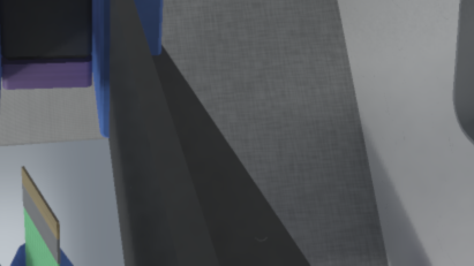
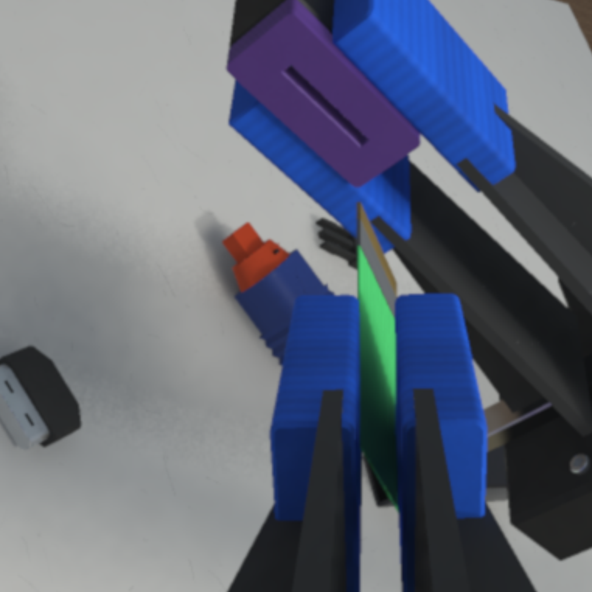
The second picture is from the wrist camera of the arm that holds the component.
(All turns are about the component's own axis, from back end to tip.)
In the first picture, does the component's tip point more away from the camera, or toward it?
toward
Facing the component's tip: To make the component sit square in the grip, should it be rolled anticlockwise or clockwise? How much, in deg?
18 degrees anticlockwise
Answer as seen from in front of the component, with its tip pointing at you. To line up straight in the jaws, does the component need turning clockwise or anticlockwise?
anticlockwise
